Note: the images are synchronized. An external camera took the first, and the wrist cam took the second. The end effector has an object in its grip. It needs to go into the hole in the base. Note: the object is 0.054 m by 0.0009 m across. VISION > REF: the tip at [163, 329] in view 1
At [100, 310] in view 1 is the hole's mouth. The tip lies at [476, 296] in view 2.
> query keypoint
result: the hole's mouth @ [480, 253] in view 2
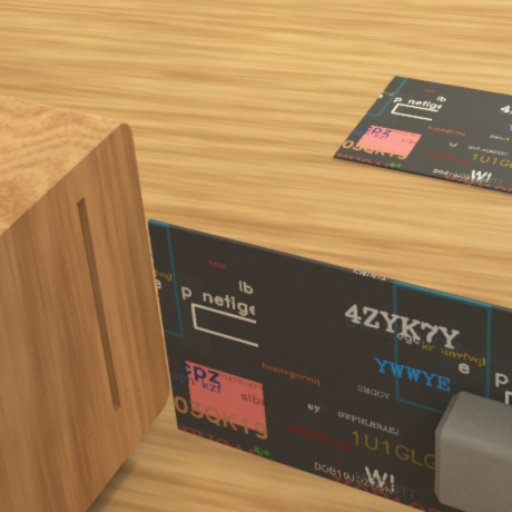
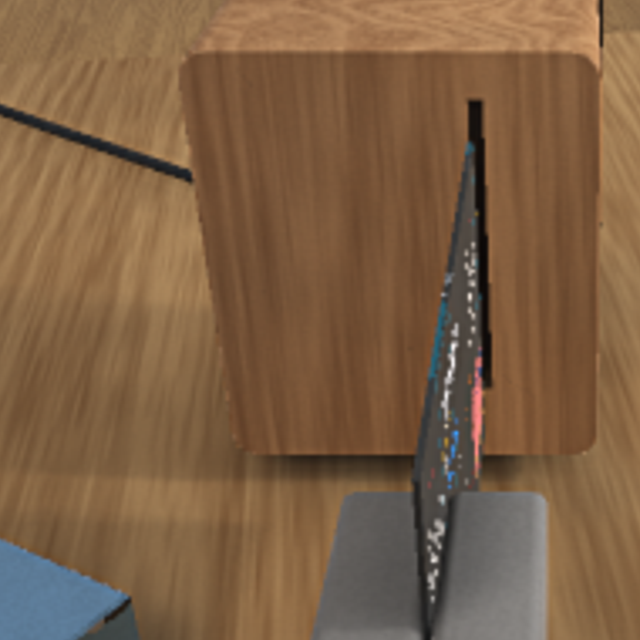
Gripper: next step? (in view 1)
It's lined up and straight, so push it straight in.
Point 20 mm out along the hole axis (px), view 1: [183, 335]
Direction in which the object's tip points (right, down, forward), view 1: [-0.88, -0.16, 0.44]
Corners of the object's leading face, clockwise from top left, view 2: [467, 150], [473, 150], [484, 427], [479, 427]
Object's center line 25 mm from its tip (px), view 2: [466, 379]
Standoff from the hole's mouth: 15.2 mm
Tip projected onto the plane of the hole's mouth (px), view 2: [481, 253]
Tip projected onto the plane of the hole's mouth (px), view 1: [100, 310]
